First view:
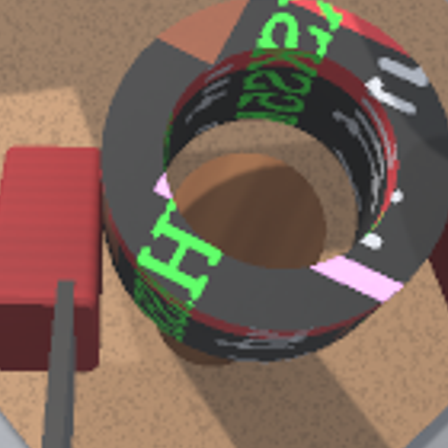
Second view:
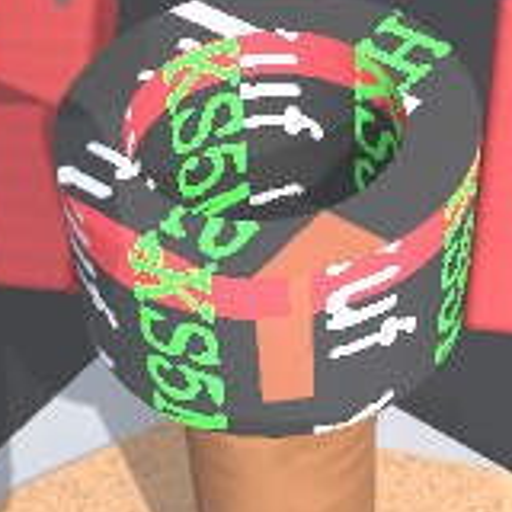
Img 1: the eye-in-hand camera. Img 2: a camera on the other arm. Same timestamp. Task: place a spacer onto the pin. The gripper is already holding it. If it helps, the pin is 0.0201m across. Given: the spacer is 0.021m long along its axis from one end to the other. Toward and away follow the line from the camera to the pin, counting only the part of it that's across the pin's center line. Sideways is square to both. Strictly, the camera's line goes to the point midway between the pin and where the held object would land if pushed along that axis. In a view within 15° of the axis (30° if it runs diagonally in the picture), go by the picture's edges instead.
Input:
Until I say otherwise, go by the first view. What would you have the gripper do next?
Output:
It's lined up and straight, so guide it straight on.
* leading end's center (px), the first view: [257, 212]
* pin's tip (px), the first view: [247, 227]
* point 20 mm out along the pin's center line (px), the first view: [267, 178]
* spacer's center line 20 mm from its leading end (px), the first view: [280, 156]
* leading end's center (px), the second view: [274, 288]
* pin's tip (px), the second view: [276, 369]
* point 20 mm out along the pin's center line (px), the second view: [267, 227]
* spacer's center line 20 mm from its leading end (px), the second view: [264, 126]
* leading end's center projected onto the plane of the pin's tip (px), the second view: [278, 360]
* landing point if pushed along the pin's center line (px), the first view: [247, 236]
